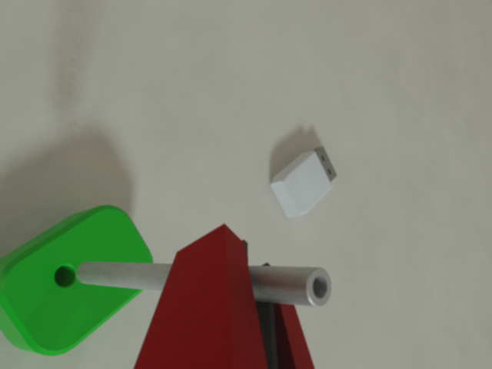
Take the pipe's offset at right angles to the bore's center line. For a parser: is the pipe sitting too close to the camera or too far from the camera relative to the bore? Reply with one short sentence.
It is too far from the camera.
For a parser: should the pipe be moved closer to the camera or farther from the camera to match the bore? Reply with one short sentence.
It should be moved closer to the camera.
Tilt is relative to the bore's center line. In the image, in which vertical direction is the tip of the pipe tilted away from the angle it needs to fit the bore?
Up
